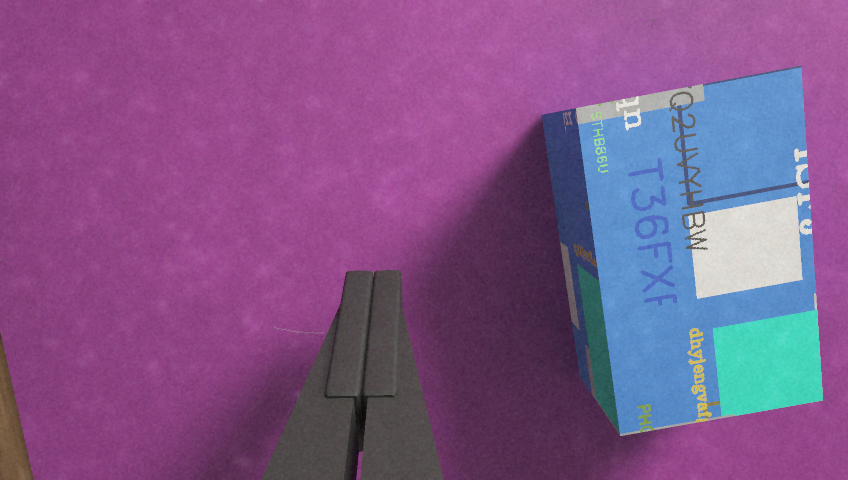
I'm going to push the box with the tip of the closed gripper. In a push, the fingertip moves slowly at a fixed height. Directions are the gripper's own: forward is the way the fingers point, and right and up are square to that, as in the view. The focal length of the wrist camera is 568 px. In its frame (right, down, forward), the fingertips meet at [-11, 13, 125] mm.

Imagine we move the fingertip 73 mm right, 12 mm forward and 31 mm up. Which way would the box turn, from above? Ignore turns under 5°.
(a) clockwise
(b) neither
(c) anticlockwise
a

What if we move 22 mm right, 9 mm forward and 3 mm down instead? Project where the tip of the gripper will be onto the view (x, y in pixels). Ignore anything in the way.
[470, 281]
